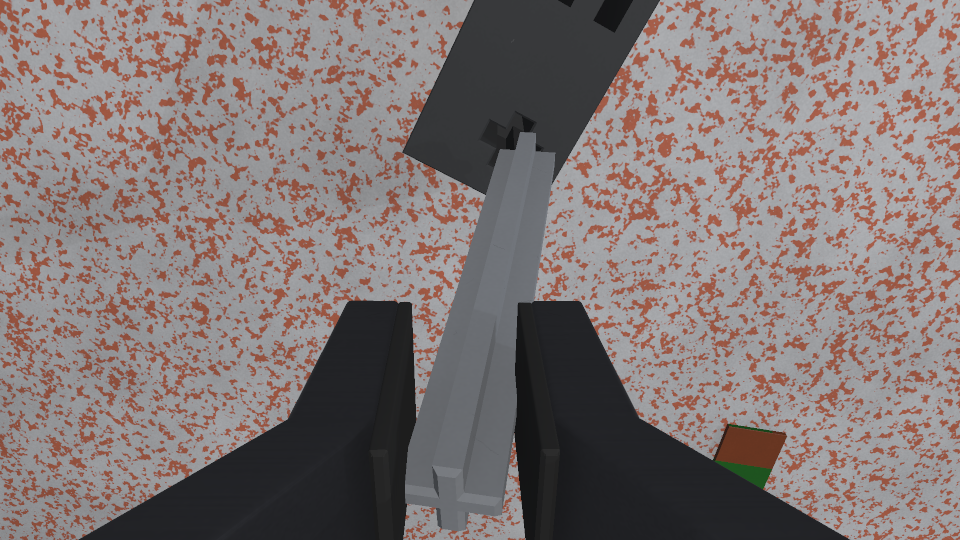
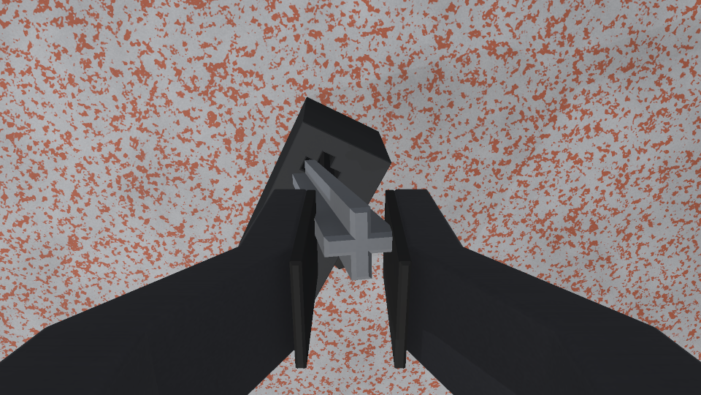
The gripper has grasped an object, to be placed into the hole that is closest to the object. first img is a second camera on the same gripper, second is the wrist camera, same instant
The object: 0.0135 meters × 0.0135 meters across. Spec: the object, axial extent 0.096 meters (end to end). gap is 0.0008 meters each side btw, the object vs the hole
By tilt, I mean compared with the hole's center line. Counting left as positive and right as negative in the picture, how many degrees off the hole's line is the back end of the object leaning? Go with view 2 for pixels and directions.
-6.4°
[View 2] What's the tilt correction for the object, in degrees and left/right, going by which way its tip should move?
6.4° right
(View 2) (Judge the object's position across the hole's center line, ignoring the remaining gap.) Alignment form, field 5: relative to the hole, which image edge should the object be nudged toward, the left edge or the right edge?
Right edge
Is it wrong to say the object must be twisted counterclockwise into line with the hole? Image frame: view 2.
Yes
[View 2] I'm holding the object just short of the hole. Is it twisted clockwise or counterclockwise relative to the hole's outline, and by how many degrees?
Counterclockwise, 26.6 degrees.
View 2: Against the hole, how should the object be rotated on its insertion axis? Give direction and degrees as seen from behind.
Clockwise 26.6°
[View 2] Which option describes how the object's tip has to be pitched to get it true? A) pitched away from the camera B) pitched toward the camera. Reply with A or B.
B
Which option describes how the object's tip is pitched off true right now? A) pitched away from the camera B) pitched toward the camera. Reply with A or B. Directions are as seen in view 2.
A
